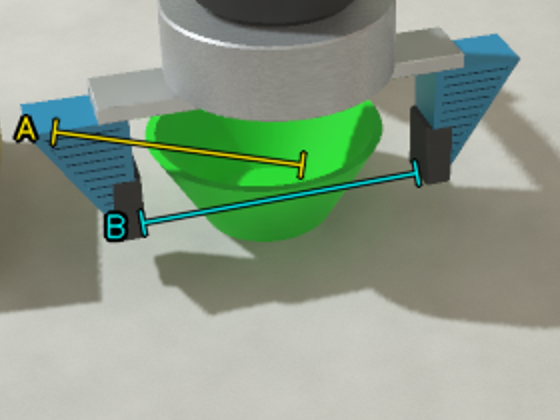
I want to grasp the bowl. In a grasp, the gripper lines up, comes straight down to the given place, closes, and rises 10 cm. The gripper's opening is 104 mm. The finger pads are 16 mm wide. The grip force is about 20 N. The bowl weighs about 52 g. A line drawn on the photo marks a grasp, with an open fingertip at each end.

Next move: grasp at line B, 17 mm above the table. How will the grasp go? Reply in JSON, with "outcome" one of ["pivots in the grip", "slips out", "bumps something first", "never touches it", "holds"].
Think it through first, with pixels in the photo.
Open fingertips: (142, 222) and (416, 173)
Way in: clear.
The fingers overlap it by 18 mm from their tips.
Width at the pads: 82 mm
Once gripped, the pads press on it about 10° from head-on.
Weight: about 52 g
Center of mass: (266, 170), 22 mm horizontally from the middle of where it's gripped
The pads can hold that.
Answer: {"outcome": "holds"}
